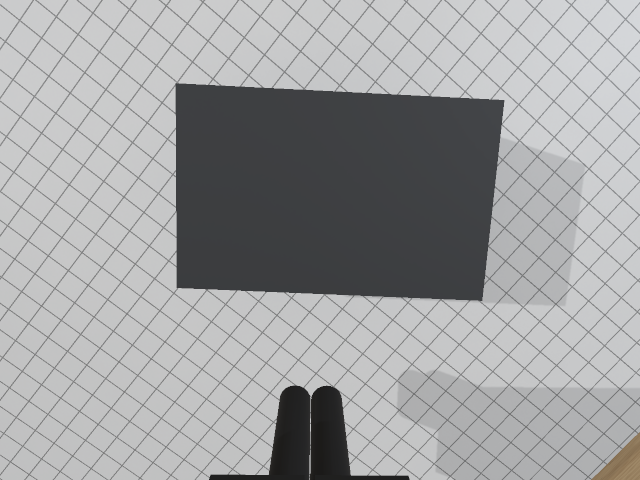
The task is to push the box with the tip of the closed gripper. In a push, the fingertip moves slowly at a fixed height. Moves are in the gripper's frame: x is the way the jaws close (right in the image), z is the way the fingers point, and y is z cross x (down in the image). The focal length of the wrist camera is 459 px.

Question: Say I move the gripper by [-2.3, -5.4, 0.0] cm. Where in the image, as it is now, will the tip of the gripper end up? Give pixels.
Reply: [230, 235]

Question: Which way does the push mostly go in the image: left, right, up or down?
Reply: up

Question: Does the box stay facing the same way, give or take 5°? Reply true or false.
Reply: false

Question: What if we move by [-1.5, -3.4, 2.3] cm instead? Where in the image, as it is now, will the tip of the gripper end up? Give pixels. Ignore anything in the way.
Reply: [268, 284]

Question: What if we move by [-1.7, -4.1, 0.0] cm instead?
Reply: [252, 281]
